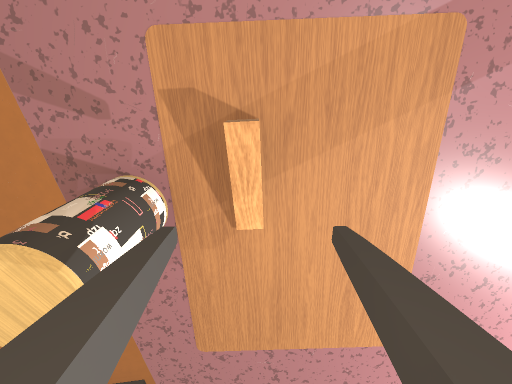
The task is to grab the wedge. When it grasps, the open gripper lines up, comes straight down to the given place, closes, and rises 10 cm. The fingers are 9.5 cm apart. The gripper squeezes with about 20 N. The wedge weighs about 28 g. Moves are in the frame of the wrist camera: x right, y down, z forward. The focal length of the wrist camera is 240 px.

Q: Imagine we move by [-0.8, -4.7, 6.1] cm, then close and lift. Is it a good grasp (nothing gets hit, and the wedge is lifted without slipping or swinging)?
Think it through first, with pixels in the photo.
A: Open fingertips: [190, 167] and [300, 167]
Their height above the table: 1.3 cm
Way in: clear.
The fingers overlap it by 0.9 cm from their tips.
Width at the pads: 2.7 cm
Once gripped, the pads press on it head-on.
Weight: about 28 g
Center of mass: [245, 165], 0.1 cm horizontally from the middle of where it's gripped
The pads can hold that.
Answer: Yes
